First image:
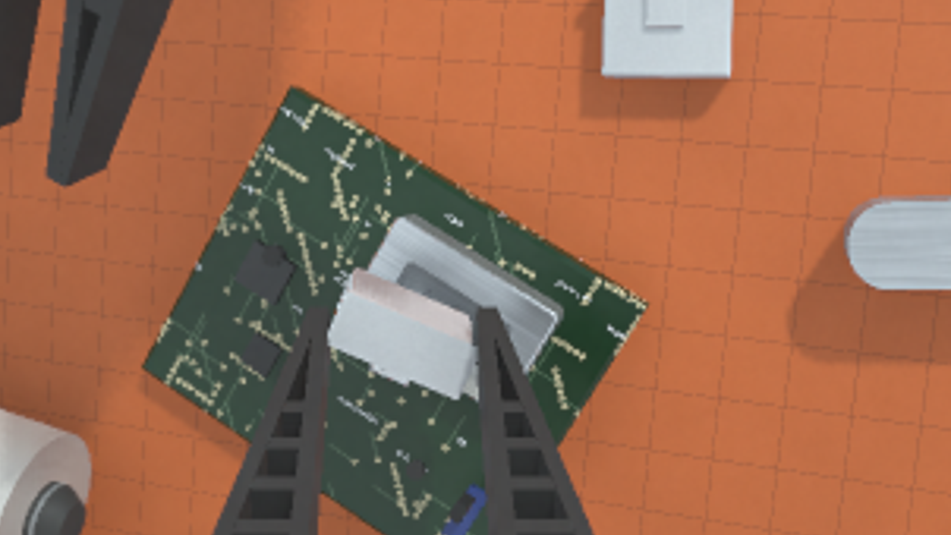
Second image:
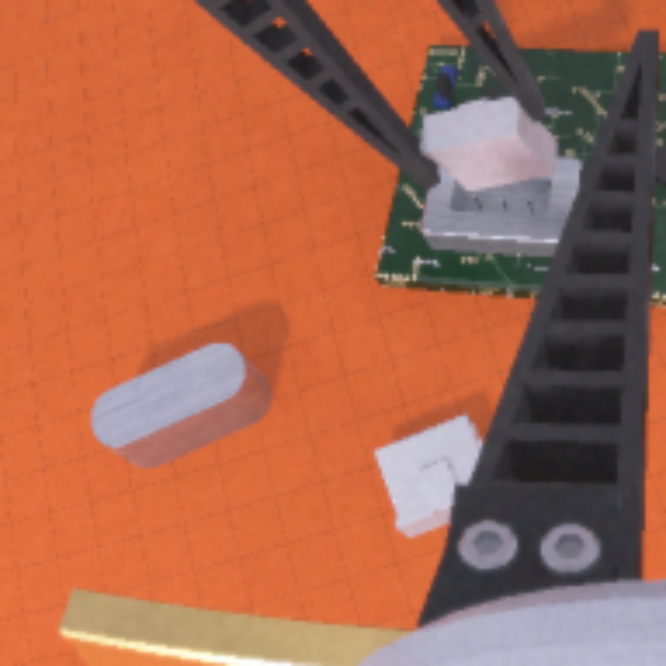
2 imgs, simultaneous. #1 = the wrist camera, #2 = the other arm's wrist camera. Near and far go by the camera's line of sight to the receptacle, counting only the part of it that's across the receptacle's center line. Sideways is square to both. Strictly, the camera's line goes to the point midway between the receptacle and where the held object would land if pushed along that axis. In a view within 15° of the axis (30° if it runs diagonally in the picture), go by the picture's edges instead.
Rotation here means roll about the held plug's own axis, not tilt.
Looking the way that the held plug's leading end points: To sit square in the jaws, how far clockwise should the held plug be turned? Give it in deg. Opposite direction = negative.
-24

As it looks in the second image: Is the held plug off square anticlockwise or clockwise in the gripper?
Clockwise

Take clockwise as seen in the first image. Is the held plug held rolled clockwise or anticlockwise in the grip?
Clockwise

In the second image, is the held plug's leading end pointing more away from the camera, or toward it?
Away
